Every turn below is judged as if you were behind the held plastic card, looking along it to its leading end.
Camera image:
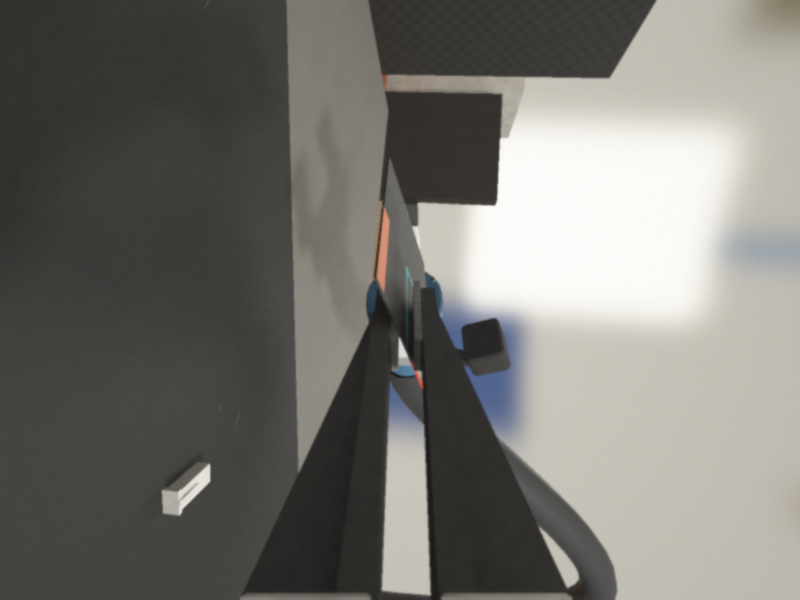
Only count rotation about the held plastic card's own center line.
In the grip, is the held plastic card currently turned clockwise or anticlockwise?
Anticlockwise
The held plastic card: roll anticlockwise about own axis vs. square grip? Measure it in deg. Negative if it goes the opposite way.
17
